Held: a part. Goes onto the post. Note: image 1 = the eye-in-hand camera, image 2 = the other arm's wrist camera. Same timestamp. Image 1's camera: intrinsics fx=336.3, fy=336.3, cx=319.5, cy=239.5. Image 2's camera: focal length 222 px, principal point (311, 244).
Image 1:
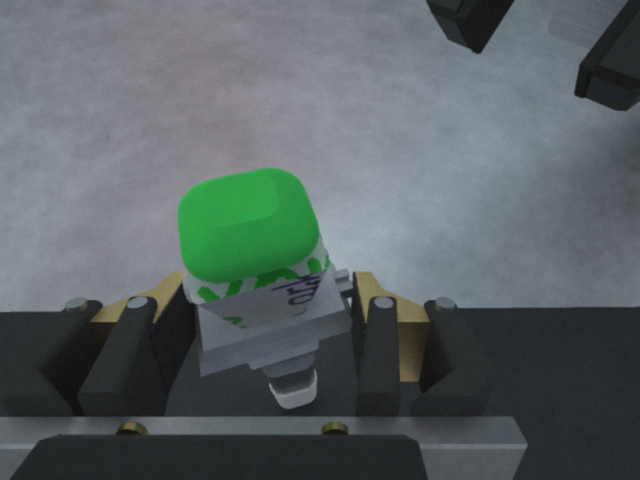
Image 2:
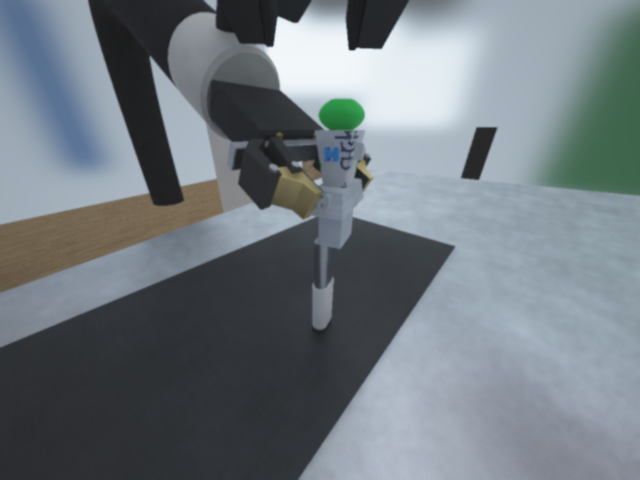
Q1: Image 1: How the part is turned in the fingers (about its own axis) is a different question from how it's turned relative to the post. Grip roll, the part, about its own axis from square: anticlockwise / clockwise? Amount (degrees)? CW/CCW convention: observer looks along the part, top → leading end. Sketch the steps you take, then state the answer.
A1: Across its leading end, its midline runs from (247, 349) to (312, 329)
Square in the fingers, that would run from (246, 338) to (314, 339)
So it's rolled about 17° anticlockwise
Final answer: 17° anticlockwise
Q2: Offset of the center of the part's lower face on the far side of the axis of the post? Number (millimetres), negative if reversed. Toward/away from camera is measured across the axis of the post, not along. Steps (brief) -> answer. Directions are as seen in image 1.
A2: Image 1: leading end at (280, 338), post at (287, 359)
Image 2: leading end at (335, 238), post at (324, 238)
Let g be the gap along the axis, d the offset away from image 1's camera, and s the offset to the right in image 1
s ≈ -0.7 mm
In image 1 it looks 8.0 mm out along the axis: 0.24 g + 0.97 d + 0.01 s = 8.0
In image 2 it looks 0.1 mm out along the axis: 0.89 g - 0.16 d - 0.42 s = 0.1
Solving: g = 1.2 mm, d = 8.0 mm
Final answer: 8.0
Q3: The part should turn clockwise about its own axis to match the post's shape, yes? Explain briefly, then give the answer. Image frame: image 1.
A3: Across its leading end, its midline runs from (247, 349) to (312, 329)
Matched to the post, that would run from (246, 347) to (313, 330)
So it's rolled about 2° anticlockwise
Final answer: yes
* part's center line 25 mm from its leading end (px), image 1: (274, 316)
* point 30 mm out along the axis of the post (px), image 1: (281, 334)
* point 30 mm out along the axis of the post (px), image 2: (325, 198)
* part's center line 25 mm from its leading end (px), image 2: (337, 205)
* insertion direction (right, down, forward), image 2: [0.00, 0.88, 0.47]
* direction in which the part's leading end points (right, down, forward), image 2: [0.00, 0.88, 0.47]
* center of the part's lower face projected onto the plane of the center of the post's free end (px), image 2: (335, 240)
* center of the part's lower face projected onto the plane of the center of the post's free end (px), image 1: (280, 339)
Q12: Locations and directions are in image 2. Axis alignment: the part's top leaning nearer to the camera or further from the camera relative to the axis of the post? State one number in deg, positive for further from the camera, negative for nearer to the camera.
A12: 0
